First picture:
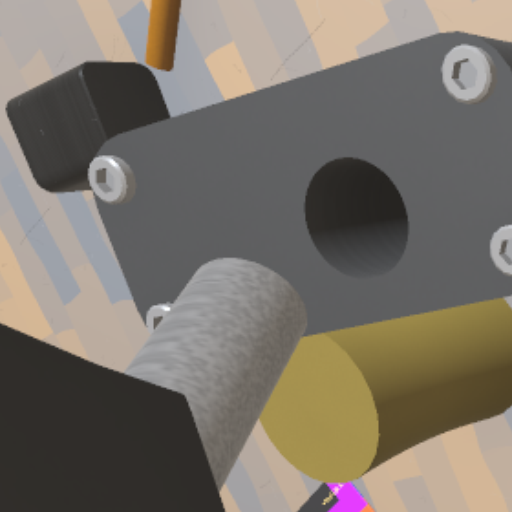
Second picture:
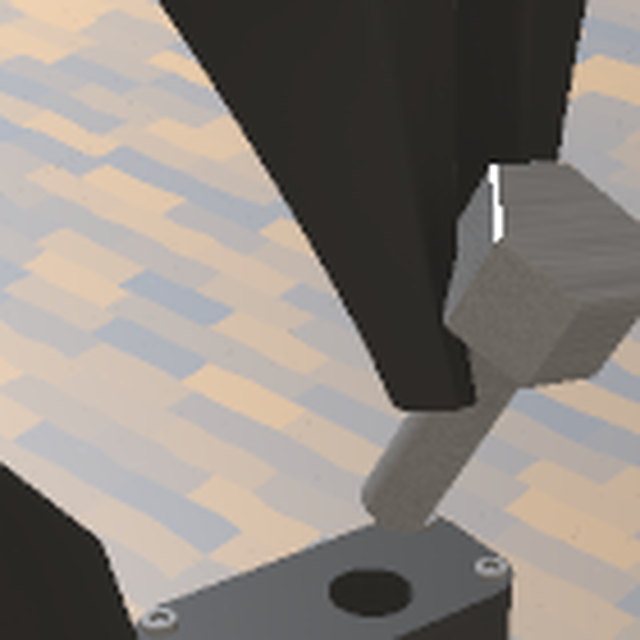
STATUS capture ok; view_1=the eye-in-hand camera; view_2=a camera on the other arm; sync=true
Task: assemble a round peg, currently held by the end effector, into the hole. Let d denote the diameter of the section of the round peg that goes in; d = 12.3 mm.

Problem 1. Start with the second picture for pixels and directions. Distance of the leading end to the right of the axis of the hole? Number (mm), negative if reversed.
4

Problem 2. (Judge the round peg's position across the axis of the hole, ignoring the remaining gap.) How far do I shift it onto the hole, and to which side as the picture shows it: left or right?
4 mm to the left

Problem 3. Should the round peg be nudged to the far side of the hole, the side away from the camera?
Yes

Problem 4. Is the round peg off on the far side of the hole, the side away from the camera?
No

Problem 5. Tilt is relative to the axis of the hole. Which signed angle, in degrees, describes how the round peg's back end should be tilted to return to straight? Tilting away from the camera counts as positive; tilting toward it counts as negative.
+19°

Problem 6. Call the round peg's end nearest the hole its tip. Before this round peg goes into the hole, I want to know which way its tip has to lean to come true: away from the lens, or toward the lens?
Toward the lens

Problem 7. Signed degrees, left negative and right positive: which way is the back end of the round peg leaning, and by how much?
+22°

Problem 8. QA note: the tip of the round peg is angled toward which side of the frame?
Left

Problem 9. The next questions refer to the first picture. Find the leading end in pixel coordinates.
(250, 305)

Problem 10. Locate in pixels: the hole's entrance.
(355, 219)

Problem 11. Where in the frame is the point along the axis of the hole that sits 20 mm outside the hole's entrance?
(249, 235)

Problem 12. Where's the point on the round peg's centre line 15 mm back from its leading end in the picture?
(195, 394)

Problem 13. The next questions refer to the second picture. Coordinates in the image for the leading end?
(394, 503)

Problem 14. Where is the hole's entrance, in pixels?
(371, 592)

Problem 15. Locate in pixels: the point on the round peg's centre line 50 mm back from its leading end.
(525, 306)

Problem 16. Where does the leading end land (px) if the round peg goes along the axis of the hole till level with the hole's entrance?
(393, 612)

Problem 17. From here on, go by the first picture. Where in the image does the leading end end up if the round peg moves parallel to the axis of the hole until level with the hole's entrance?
(369, 274)
